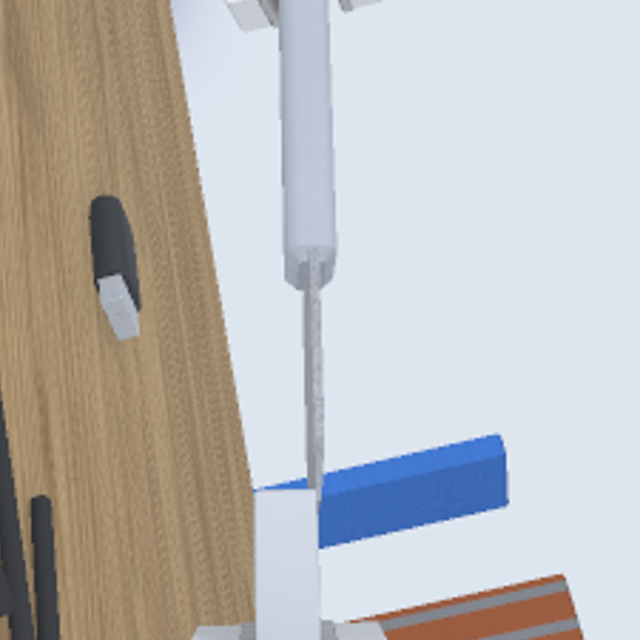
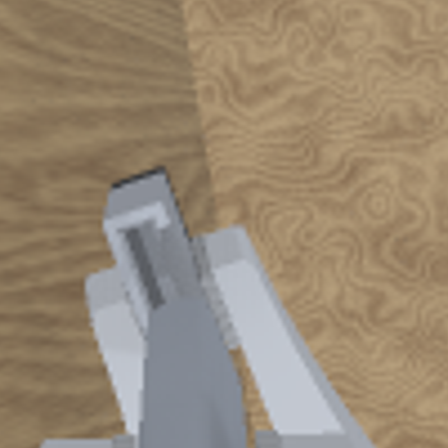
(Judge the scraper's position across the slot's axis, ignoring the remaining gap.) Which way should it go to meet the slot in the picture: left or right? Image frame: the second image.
Left
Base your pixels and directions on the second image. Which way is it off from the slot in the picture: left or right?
Right
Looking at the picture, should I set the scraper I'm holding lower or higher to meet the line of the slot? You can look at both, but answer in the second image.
lower
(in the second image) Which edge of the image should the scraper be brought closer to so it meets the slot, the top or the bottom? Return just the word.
bottom
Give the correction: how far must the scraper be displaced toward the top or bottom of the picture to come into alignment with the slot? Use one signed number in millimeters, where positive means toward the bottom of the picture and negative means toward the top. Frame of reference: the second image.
+3.5 mm
